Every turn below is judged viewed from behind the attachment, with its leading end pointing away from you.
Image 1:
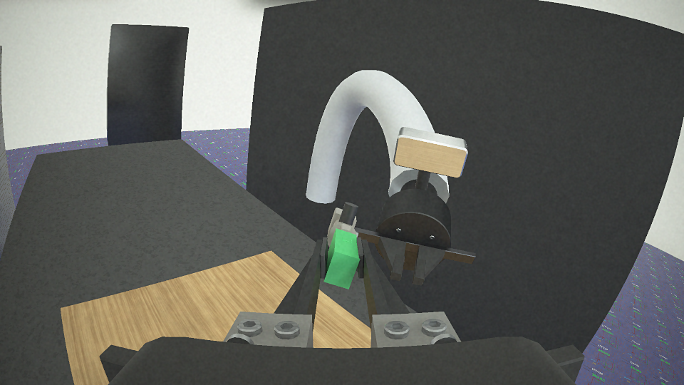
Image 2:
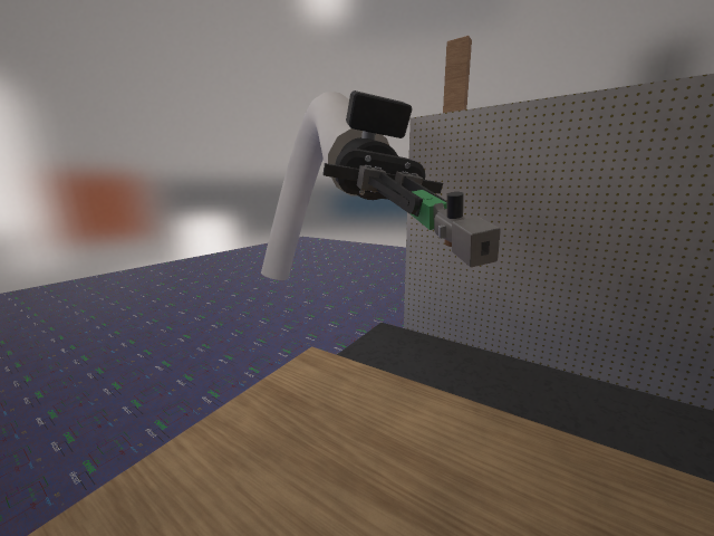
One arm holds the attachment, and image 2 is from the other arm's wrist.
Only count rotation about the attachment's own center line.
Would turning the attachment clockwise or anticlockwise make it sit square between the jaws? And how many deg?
anticlockwise, 18 deg
